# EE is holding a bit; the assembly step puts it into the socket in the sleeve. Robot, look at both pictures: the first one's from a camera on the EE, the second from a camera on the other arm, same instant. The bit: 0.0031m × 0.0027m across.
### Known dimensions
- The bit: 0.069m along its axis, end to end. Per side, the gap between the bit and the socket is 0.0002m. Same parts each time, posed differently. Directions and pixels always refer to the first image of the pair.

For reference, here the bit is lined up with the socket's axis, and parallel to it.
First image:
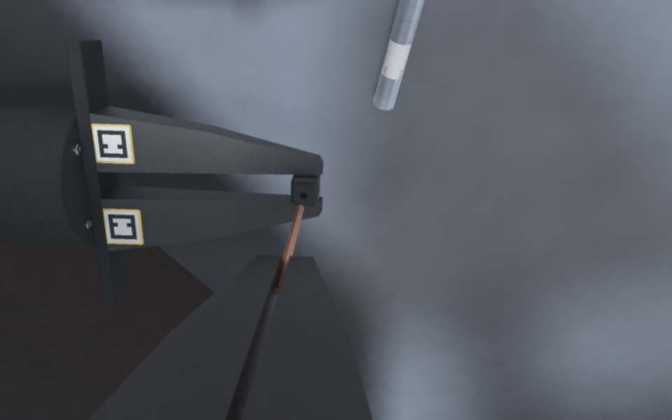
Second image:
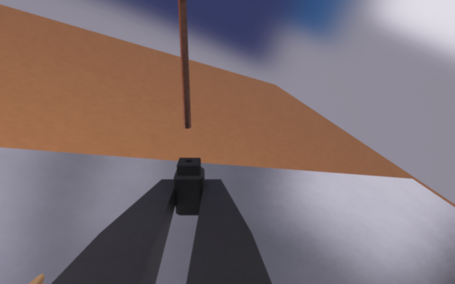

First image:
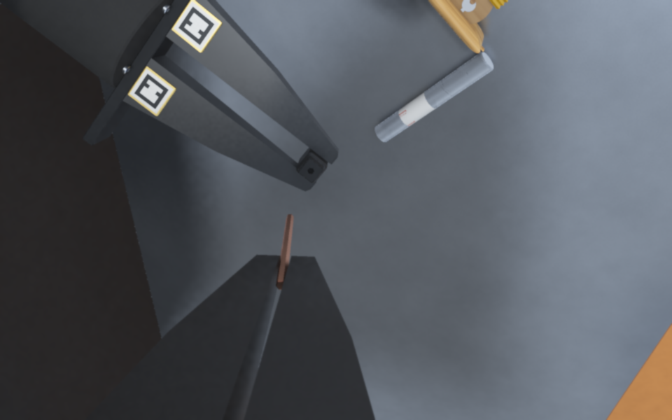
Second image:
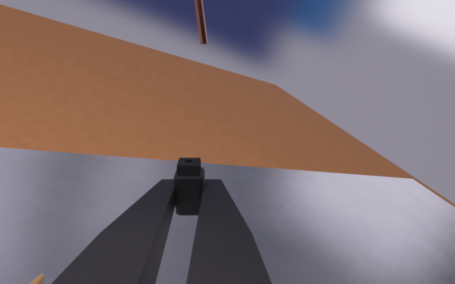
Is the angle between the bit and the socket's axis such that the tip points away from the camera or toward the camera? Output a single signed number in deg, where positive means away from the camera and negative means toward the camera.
6

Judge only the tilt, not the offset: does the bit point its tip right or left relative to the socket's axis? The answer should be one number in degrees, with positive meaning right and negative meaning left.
-3

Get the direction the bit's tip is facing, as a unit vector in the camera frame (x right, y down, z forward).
[-0.05, -0.26, 0.96]
